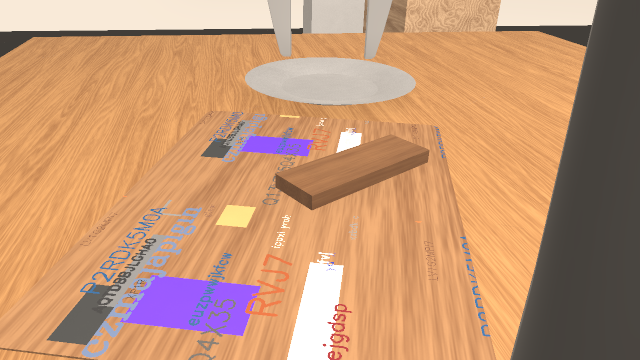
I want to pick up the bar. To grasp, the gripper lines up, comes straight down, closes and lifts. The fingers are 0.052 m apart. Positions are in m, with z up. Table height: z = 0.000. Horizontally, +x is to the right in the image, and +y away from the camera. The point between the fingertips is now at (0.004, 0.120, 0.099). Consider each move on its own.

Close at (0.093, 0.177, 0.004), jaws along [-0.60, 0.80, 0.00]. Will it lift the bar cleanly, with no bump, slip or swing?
No.

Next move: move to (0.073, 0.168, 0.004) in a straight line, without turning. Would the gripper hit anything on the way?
Yes.

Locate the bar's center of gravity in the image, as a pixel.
(356, 167)
